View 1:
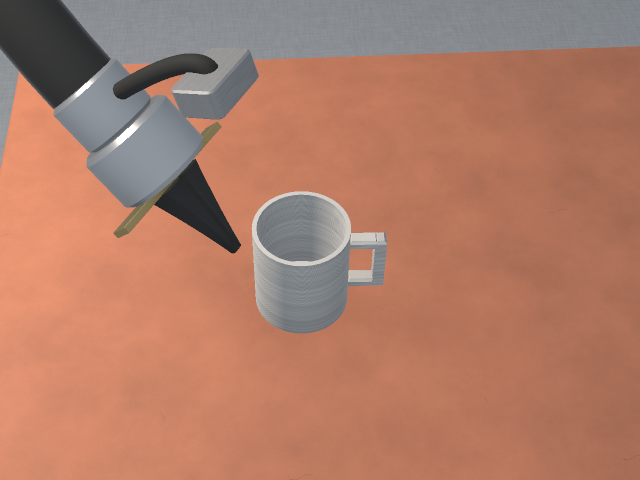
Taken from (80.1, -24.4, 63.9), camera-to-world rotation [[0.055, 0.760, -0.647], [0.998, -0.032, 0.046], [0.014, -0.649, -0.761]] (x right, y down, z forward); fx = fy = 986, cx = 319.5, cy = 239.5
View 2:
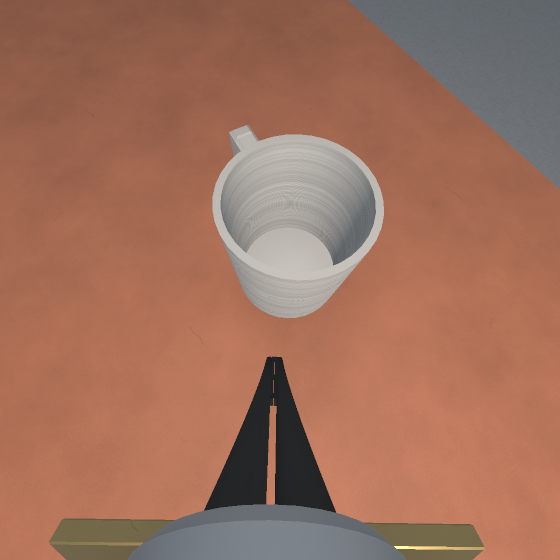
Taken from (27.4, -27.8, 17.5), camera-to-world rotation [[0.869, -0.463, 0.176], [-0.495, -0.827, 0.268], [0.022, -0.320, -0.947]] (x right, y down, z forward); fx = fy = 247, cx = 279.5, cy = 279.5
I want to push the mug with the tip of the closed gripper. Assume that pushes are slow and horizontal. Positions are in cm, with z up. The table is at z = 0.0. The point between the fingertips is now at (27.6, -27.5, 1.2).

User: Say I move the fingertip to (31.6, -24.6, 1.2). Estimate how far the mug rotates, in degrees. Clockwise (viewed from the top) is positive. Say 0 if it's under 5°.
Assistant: -13

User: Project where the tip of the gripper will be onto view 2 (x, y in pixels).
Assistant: (304, 289)

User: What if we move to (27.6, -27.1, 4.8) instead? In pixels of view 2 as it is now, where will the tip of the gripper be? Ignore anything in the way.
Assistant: (270, 349)

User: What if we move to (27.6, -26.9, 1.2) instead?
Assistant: (269, 349)
